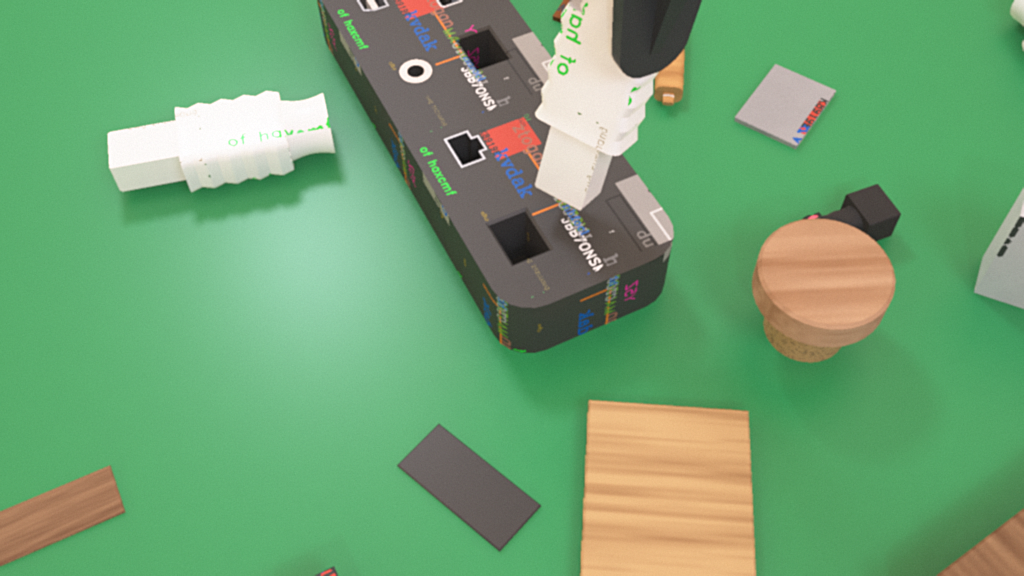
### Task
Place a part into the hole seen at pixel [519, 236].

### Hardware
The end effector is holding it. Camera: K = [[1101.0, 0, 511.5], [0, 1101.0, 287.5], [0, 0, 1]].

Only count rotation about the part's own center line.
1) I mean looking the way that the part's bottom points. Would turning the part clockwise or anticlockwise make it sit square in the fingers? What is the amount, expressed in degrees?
Clockwise, 29 deg
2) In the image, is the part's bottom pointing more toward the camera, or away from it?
Away
